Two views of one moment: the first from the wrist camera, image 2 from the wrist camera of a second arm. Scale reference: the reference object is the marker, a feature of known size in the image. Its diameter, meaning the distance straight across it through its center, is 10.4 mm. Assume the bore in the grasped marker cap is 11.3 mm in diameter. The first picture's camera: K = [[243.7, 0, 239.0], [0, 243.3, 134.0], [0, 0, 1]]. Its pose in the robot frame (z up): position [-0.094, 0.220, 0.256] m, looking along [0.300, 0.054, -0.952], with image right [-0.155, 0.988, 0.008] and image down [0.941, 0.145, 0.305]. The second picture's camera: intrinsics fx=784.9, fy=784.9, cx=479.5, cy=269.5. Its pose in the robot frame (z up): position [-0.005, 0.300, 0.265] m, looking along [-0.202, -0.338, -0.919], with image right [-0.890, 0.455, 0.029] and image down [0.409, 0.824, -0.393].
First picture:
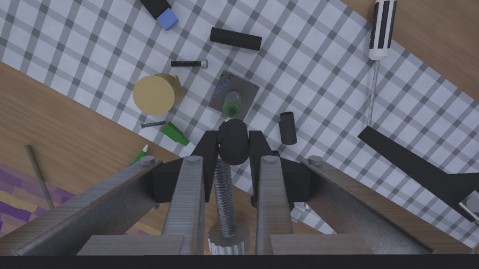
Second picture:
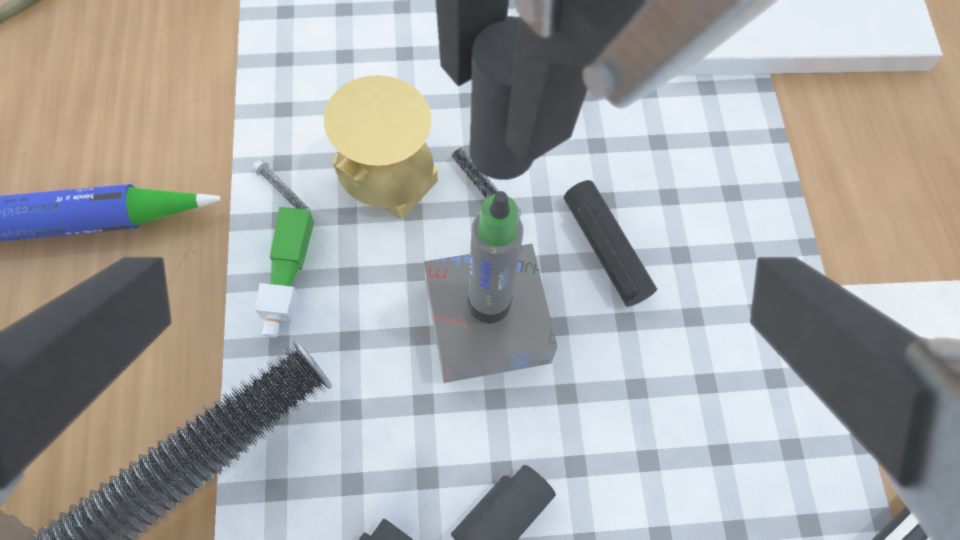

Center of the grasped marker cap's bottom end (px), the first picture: (235, 130)
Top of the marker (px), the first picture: (231, 114)
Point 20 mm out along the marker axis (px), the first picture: (231, 121)
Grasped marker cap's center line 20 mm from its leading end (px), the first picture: (234, 141)
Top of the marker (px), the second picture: (501, 196)
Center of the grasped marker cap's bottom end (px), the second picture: (502, 152)
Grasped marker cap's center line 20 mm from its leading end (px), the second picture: (508, 96)
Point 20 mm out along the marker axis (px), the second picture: (506, 153)
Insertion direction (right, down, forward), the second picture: [-0.03, 0.39, 0.92]
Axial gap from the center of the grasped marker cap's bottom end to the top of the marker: 27 mm
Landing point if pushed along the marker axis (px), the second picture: (496, 210)
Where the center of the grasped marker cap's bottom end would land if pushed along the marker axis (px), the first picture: (235, 118)
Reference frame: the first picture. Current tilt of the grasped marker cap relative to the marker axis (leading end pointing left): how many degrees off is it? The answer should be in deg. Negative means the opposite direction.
0.0
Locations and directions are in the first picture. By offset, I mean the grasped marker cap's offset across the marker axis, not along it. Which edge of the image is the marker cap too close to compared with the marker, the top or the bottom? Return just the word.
bottom
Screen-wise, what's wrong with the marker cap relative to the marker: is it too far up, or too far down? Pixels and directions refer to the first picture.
It's too far down on the screen.
